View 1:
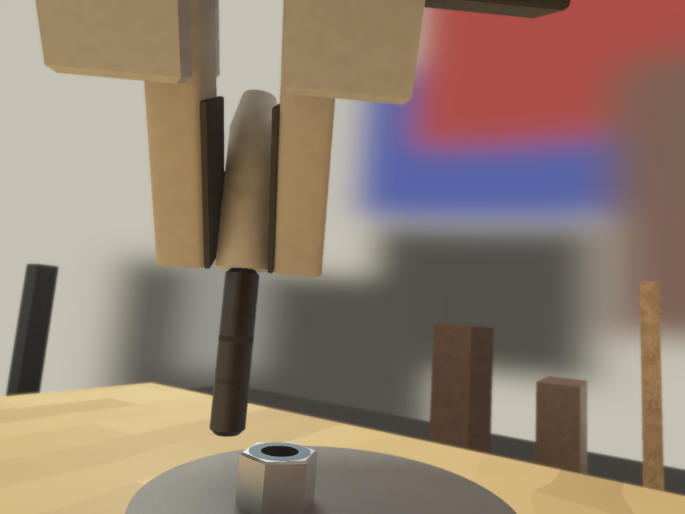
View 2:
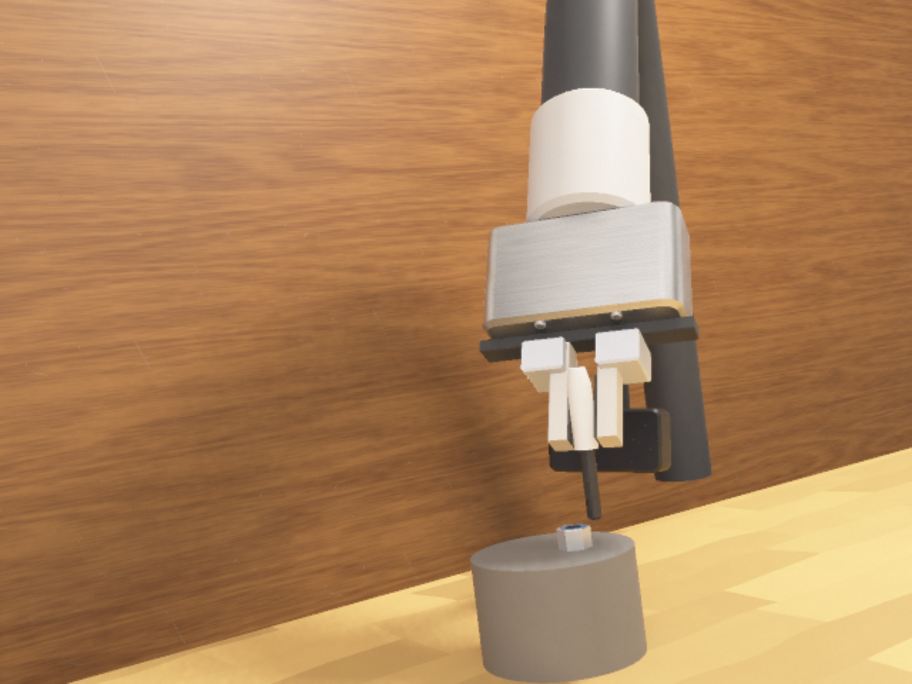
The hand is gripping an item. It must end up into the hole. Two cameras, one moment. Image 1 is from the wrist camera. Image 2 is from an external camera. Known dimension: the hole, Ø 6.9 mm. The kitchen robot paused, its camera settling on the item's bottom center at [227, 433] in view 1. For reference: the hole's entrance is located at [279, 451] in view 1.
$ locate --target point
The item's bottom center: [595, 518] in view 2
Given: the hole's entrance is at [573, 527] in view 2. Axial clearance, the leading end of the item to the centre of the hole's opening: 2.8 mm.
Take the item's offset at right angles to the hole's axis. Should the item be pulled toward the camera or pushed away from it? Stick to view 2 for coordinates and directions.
pushed
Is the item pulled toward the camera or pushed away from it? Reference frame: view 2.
pulled
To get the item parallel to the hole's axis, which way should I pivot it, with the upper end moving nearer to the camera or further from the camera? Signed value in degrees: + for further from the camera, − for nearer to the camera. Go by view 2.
0
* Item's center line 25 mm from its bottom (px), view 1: [240, 295]
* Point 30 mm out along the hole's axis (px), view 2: [564, 457]
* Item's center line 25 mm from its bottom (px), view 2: [588, 460]
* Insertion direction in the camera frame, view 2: [0.12, 0.99, 0.01]
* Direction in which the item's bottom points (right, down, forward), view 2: [0.12, 0.99, 0.01]
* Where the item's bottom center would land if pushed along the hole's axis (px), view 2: [595, 525]
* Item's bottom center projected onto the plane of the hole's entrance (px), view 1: [225, 449]
